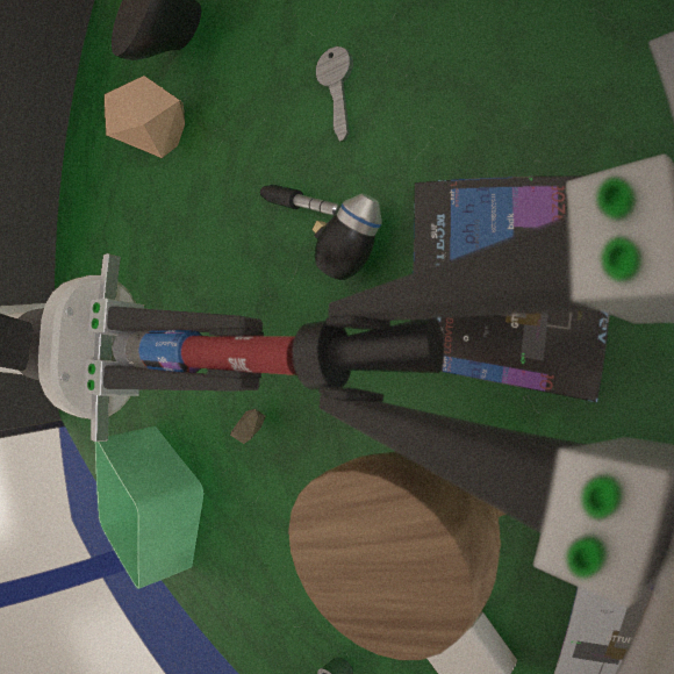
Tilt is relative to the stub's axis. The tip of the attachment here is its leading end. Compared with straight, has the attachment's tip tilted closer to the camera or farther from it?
Farther from the camera.
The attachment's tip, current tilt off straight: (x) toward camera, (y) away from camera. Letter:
y
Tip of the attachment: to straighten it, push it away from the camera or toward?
Toward
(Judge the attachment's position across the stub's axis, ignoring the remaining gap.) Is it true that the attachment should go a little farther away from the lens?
Yes
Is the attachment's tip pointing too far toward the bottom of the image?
Yes
